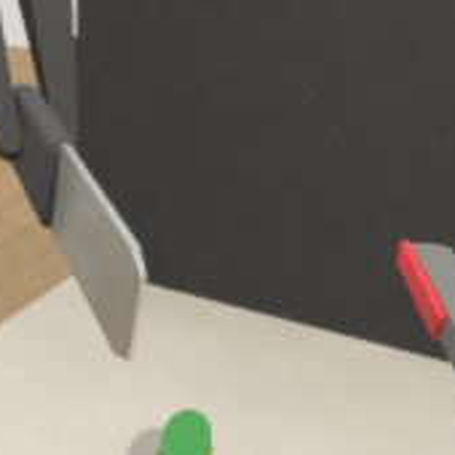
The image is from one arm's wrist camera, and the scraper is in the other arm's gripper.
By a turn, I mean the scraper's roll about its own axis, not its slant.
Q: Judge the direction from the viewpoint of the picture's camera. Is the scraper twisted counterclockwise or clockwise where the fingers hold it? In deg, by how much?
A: Clockwise, 6°
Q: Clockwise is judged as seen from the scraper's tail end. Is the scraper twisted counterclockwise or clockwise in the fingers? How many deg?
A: Counterclockwise, 6°
